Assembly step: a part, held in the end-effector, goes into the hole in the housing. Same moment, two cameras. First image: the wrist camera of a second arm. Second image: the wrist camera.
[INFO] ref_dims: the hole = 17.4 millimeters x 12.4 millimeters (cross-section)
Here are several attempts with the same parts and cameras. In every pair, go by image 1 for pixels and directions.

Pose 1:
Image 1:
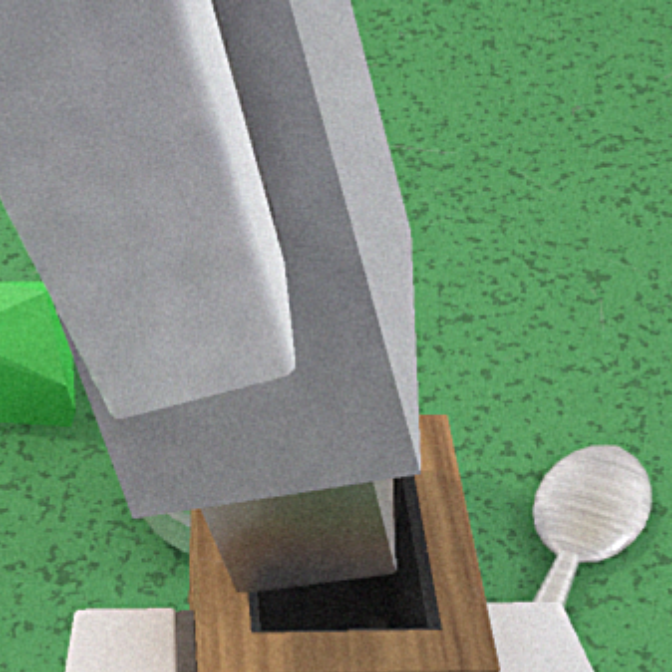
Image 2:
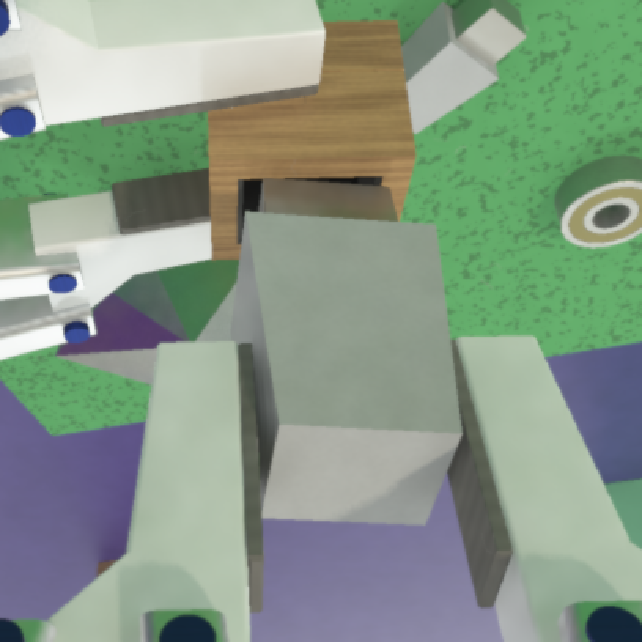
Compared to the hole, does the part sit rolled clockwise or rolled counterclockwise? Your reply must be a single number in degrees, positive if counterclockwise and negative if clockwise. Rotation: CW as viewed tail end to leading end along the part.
-6
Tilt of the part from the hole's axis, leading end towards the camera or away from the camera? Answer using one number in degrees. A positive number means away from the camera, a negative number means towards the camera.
+4
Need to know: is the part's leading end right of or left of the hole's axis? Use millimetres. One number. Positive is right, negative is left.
-1.6
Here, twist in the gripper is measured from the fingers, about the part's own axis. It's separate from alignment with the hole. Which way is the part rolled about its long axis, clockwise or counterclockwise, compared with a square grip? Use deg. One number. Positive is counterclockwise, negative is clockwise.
-6
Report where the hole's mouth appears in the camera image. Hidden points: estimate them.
(334, 534)

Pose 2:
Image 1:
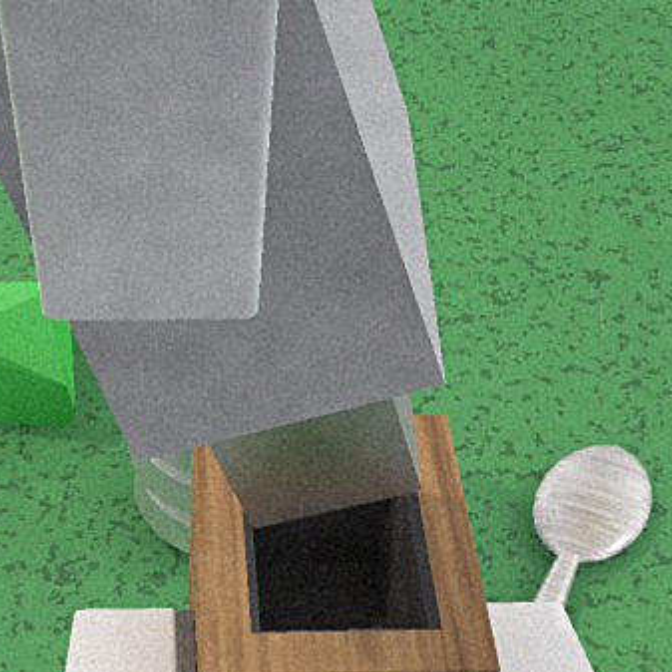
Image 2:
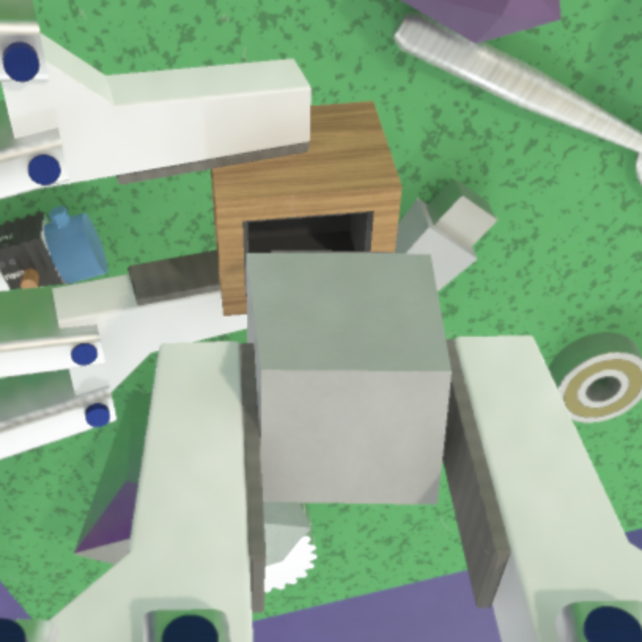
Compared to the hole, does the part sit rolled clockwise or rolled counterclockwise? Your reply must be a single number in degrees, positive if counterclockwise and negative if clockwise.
-2
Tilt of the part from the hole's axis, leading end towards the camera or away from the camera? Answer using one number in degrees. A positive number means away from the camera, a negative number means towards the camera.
+10
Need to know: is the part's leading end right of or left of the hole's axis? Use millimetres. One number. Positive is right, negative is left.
-1.6
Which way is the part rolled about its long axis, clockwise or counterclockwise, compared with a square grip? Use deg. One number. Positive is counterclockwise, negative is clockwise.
0
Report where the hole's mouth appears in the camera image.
(334, 534)

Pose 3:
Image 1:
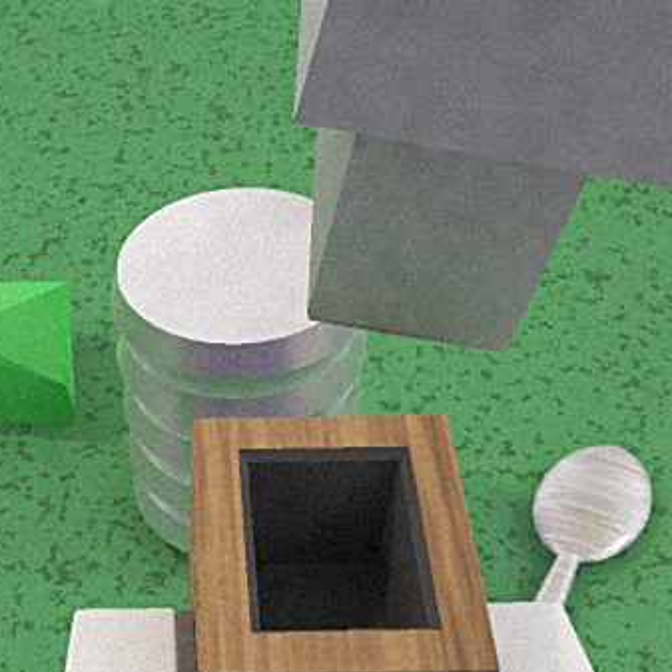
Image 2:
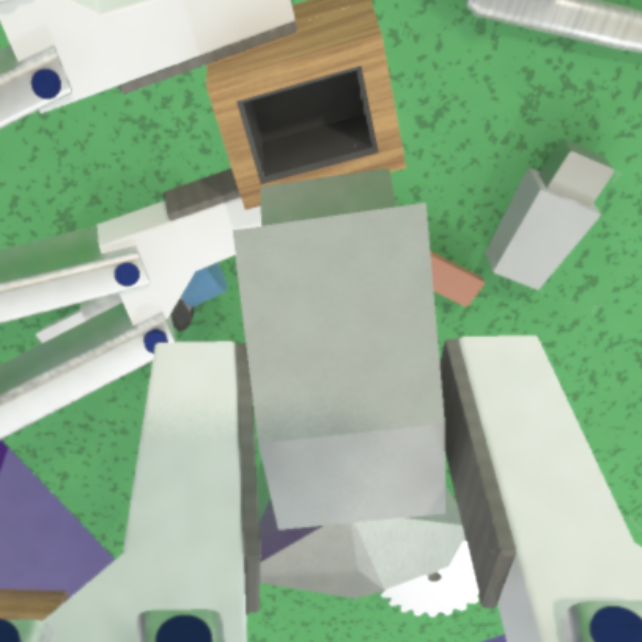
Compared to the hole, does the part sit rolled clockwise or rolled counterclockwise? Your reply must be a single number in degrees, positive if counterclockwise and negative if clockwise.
-7
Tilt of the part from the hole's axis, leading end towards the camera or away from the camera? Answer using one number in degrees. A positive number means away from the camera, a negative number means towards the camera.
0
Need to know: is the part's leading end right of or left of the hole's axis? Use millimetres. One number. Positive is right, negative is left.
+1.2
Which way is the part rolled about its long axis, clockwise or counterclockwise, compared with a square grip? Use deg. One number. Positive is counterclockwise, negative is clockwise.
+10
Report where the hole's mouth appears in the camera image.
(334, 534)
